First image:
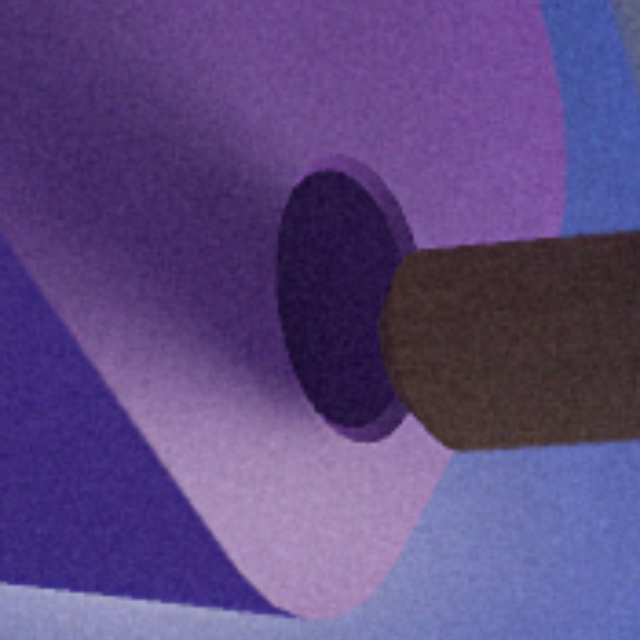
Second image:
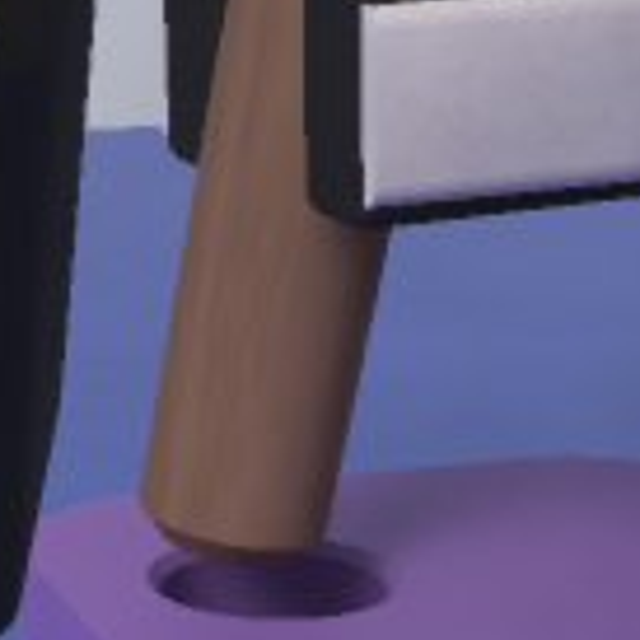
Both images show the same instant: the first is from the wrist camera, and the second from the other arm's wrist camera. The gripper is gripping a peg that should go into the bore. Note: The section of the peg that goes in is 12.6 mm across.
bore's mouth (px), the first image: (360, 305)
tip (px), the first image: (418, 356)
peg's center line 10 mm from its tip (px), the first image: (560, 344)
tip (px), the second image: (227, 541)
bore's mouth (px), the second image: (274, 576)
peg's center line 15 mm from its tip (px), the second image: (270, 322)
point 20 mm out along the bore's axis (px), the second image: (283, 278)
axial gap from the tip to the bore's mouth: 3 mm
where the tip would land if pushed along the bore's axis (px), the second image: (226, 580)
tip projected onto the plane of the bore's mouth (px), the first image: (379, 352)

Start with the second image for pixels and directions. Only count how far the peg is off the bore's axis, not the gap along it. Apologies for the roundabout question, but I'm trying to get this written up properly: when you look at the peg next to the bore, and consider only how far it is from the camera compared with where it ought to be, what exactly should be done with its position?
Move it farther from the camera

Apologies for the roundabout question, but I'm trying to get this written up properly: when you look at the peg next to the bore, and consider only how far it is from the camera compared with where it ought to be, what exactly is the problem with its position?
It's too close to the camera

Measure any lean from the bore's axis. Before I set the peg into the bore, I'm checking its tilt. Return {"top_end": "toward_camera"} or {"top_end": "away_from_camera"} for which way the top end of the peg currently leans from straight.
{"top_end": "toward_camera"}

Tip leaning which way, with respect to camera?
Away from the camera.

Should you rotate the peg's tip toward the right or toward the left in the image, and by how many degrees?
Toward the right, 9.3°

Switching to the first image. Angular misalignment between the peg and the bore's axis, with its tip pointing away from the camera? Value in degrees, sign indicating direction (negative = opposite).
1.4
